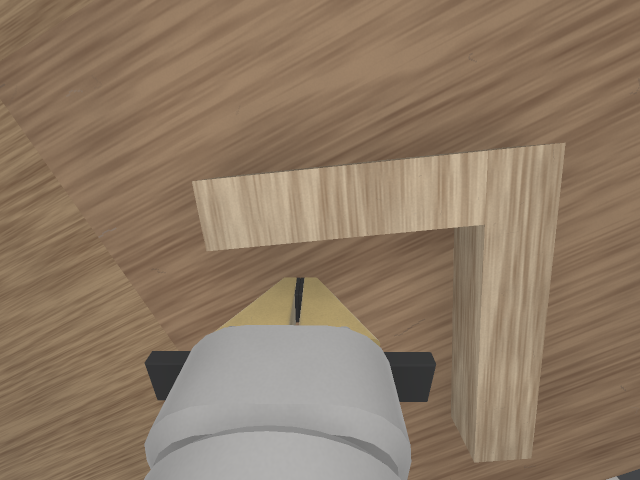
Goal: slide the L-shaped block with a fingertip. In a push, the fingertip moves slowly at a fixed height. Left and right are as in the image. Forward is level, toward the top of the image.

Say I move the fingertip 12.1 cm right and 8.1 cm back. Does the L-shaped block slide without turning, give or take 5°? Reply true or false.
false
